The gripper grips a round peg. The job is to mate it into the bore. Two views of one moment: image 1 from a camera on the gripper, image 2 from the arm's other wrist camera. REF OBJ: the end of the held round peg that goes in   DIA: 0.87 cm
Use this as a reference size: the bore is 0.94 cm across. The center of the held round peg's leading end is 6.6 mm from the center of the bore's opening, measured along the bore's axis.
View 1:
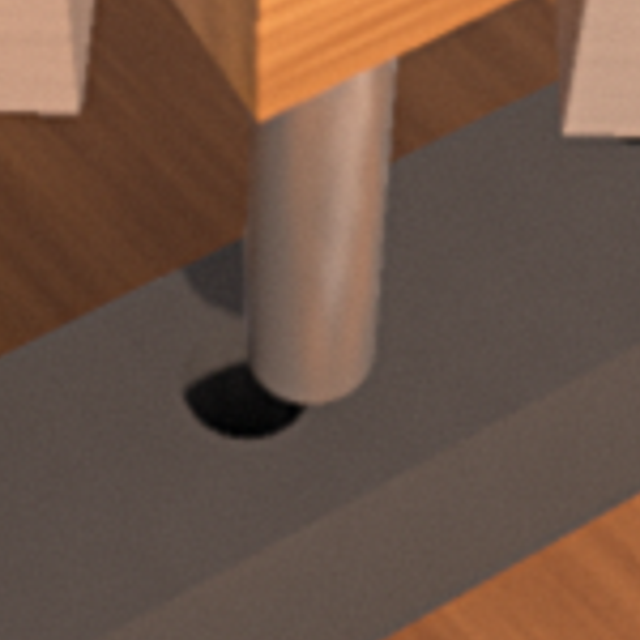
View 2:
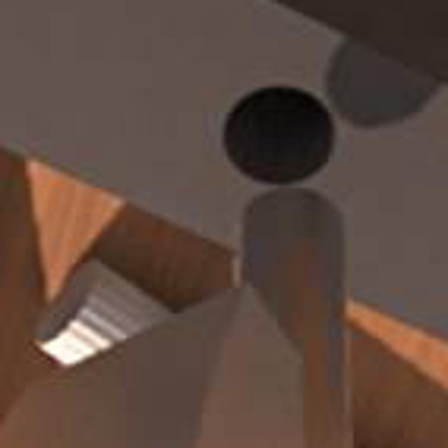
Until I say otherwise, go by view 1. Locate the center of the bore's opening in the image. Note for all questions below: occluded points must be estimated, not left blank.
[247, 380]

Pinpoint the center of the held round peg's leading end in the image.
[310, 352]

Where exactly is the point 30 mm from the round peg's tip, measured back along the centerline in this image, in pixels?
[320, 97]

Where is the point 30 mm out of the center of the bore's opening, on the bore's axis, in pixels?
[247, 138]

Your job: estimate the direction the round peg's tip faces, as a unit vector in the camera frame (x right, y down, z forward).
[-0.01, 0.65, 0.76]

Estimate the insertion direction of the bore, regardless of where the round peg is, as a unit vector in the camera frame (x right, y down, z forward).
[-0.01, 0.65, 0.76]

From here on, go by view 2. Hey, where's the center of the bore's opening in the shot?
[279, 136]

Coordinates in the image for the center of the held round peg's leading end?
[290, 226]

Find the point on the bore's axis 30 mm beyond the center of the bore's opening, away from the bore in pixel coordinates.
[276, 357]

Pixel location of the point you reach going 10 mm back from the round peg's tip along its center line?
[290, 298]

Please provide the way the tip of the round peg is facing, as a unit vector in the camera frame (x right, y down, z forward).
[0.03, -0.70, 0.72]

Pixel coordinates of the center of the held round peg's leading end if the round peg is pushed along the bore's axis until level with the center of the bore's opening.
[290, 183]

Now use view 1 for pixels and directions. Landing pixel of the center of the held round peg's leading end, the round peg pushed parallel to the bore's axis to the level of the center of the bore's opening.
[308, 399]

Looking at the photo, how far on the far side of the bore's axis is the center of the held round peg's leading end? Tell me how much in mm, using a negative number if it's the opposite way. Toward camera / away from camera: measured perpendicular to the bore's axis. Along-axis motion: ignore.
-1.4

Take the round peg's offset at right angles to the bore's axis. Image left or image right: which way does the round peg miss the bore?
Image right

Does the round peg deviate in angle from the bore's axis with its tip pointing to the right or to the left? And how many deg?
0°

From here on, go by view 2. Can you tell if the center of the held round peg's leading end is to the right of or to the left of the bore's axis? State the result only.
Right
